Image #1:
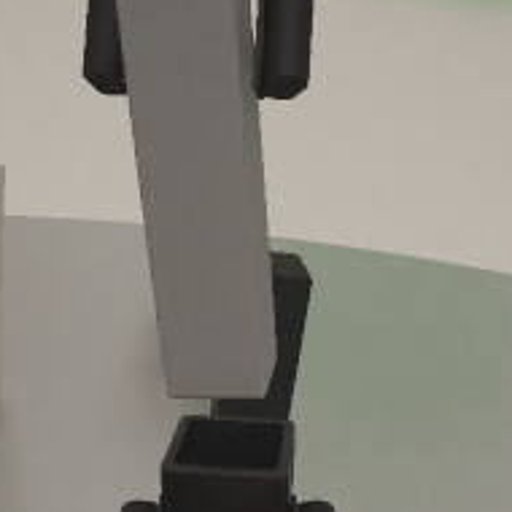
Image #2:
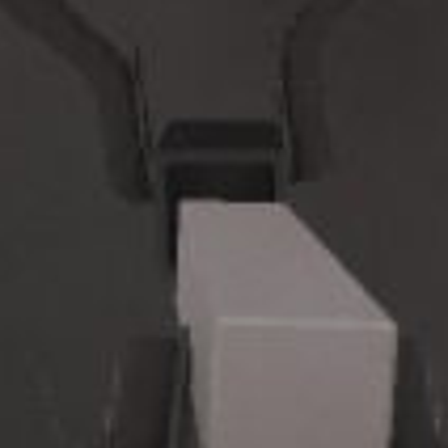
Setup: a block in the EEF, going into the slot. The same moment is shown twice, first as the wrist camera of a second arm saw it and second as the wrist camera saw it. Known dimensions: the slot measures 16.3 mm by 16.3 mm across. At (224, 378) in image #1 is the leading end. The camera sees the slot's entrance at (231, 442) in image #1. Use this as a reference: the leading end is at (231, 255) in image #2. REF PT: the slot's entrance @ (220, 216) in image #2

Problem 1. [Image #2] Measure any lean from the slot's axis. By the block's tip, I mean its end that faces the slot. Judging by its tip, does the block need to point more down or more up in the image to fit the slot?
up
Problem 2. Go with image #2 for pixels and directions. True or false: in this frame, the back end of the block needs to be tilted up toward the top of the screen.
False
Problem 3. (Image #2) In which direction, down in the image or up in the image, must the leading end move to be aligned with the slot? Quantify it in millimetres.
3.7 mm up
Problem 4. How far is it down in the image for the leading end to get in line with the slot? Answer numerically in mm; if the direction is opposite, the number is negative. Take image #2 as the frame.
-3.7
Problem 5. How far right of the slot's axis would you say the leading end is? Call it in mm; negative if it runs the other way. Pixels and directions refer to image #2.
1.6
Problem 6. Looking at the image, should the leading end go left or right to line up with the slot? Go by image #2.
Left
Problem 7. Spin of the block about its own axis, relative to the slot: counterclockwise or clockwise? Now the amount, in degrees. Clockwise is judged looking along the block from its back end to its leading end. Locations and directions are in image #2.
3° clockwise
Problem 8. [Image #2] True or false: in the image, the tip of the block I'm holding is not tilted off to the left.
False
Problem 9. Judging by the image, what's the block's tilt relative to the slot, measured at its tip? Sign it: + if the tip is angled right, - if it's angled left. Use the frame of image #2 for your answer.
-4°
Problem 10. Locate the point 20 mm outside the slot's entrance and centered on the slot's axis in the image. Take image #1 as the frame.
(231, 325)
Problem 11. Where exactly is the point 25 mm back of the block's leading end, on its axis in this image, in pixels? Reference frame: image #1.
(209, 228)
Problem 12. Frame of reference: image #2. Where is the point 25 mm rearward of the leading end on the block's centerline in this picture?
(247, 289)
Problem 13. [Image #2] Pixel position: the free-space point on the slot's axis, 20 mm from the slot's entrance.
(219, 246)
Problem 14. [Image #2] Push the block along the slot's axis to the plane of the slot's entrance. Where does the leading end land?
(231, 240)
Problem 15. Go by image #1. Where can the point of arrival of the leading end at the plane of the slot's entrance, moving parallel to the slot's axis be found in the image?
(224, 432)
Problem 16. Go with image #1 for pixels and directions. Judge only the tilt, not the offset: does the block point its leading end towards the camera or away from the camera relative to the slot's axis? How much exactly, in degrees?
3° away
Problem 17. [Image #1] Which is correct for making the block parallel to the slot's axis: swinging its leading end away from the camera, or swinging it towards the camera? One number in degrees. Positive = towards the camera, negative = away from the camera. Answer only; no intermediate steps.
3
